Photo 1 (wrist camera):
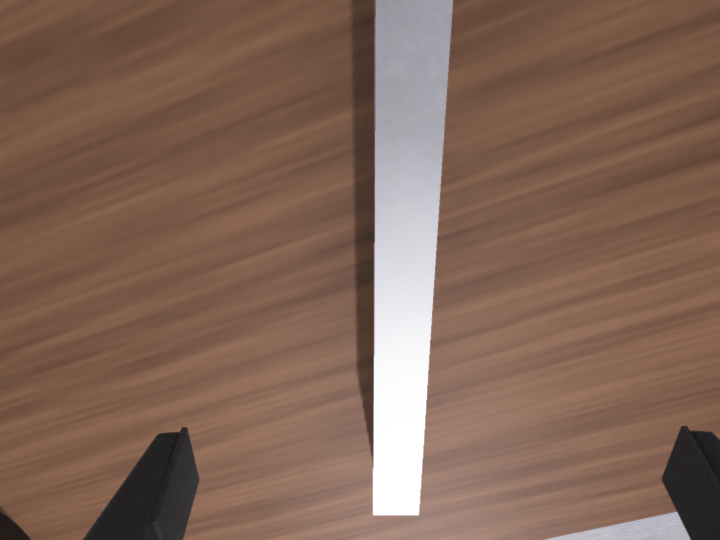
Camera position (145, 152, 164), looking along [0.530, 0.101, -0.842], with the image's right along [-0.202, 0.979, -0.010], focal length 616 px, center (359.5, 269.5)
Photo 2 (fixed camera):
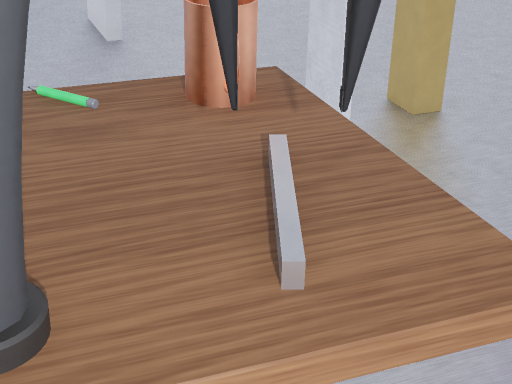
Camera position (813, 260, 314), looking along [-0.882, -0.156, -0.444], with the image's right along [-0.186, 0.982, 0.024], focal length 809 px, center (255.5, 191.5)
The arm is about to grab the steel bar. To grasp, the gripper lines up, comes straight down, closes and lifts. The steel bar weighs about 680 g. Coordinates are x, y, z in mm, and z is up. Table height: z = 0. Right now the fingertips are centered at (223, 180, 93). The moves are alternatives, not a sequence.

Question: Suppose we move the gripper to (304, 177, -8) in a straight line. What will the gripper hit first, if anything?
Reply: The table

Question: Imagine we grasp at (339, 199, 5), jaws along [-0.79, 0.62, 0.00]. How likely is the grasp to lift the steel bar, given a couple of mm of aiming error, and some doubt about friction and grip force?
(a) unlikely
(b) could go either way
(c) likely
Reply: a

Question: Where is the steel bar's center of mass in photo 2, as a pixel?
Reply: (284, 200)

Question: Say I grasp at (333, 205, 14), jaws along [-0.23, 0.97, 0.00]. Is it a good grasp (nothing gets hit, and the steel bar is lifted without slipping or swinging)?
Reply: No

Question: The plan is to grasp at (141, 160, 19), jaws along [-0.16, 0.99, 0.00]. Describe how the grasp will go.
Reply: It swings in the fingers, since they grip too far from its center of mass.

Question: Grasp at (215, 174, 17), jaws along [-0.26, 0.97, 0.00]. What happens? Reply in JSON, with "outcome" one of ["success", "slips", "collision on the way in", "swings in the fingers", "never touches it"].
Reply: {"outcome": "success"}

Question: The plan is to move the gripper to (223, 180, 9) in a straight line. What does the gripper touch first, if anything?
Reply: Nothing

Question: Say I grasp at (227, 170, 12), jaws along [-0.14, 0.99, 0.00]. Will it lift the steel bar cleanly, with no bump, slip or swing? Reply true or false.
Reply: true

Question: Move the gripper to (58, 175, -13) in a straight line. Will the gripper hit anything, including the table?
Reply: Yes.
